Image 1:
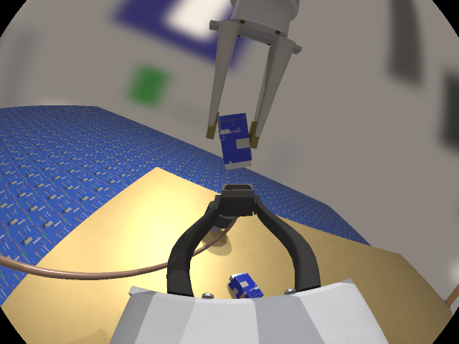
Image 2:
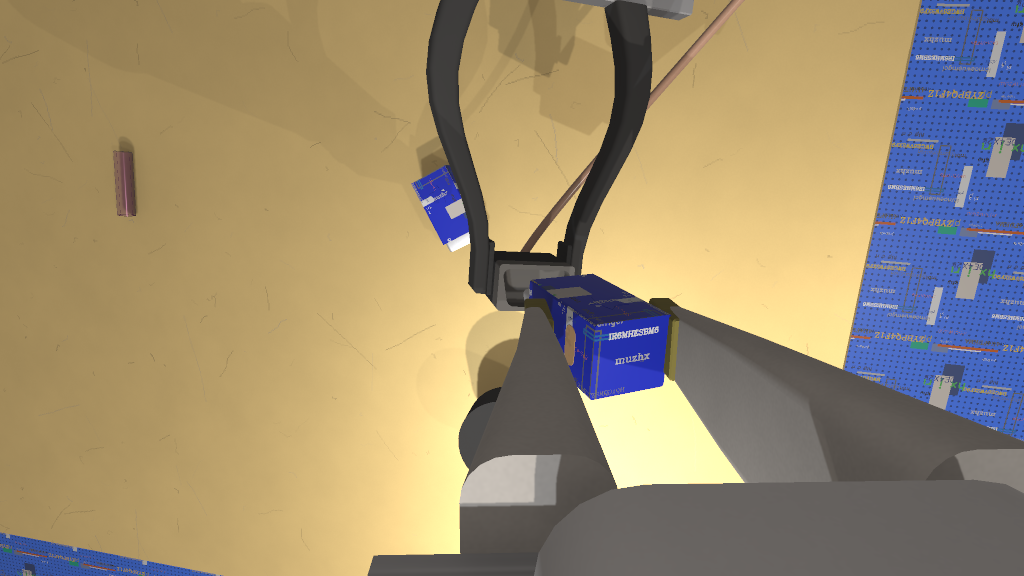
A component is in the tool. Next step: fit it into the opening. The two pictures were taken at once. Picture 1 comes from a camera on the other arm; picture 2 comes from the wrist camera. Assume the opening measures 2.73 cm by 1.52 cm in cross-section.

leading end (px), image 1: (237, 166)
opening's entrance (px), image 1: (237, 186)
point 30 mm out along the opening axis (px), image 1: (238, 157)
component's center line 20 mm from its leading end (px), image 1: (235, 146)
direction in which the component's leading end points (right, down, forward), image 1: [0.14, 0.97, 0.22]
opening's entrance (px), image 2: (536, 288)
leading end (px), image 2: (553, 301)
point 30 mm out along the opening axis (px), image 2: (561, 310)
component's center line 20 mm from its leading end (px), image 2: (580, 321)
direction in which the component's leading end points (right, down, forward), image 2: [-0.38, -0.29, 0.88]
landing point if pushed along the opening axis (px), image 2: (536, 287)
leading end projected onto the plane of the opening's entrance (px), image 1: (237, 187)
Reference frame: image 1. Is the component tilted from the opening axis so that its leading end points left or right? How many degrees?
right, 8 degrees
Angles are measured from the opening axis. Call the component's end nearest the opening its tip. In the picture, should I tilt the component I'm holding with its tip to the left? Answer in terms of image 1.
Yes
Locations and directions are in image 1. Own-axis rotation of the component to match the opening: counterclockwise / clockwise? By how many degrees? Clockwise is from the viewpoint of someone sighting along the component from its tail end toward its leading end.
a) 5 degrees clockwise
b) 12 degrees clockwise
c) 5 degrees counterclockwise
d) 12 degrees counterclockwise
a
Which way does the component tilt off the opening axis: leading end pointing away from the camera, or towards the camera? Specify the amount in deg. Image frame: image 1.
towards, 2 degrees
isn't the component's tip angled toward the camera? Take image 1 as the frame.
yes
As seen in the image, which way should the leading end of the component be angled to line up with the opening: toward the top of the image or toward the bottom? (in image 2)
bottom
